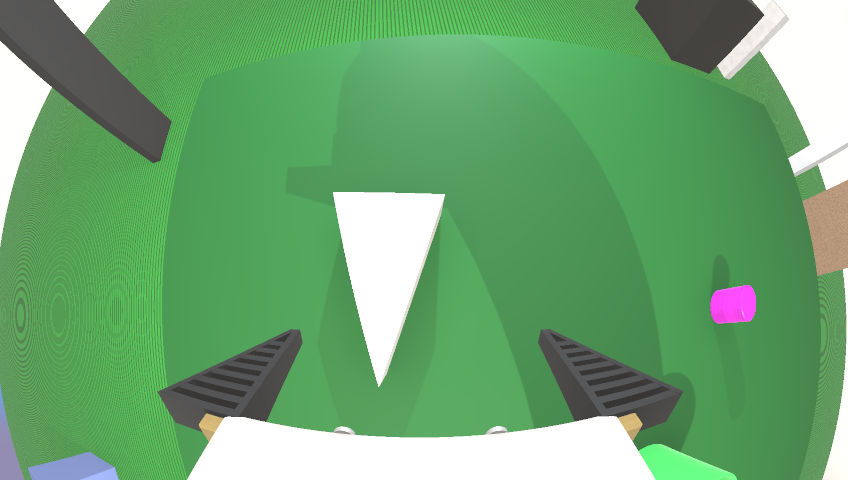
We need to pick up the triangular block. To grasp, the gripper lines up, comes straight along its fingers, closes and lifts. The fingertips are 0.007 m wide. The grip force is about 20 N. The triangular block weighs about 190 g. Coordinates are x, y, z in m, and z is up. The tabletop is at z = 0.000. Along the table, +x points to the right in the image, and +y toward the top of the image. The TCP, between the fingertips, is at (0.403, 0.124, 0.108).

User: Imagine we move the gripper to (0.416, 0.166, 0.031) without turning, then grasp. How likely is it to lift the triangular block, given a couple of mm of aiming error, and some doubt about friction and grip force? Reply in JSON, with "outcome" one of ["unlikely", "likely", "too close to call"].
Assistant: {"outcome": "unlikely"}

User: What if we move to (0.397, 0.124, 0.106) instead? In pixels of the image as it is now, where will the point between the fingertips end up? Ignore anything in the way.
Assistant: (406, 340)

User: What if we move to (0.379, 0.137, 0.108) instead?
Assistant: (361, 307)

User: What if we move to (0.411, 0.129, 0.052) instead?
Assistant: (434, 325)

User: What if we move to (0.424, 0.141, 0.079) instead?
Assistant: (462, 301)
